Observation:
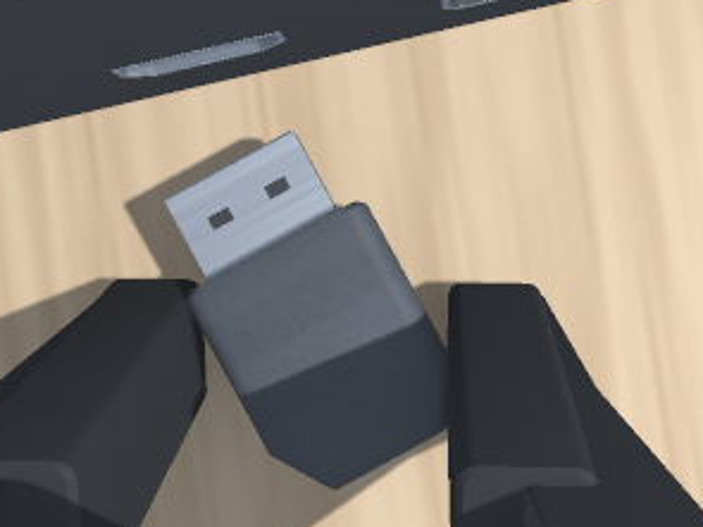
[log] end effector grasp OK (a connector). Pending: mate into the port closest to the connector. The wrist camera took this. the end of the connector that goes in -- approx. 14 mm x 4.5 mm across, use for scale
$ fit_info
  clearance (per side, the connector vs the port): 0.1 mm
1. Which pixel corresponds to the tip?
(232, 165)

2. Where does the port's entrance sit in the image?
(202, 57)

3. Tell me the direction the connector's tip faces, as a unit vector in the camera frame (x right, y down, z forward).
[-0.48, -0.88, 0.01]

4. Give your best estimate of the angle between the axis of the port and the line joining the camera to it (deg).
76.9°

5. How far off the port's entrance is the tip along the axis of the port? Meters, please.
0.0091 m

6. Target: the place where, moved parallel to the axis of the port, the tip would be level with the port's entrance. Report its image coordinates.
(211, 75)

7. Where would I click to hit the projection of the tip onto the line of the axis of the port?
(224, 155)

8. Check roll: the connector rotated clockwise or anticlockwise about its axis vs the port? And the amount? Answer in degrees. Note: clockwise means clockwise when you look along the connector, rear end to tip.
0.0°

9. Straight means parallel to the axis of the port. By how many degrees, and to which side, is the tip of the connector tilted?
15.7° to the left

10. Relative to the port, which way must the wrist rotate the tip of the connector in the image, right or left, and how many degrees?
Right, 15.7 degrees

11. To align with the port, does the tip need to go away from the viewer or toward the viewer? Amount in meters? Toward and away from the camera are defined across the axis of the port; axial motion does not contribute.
toward, 0.0084 m
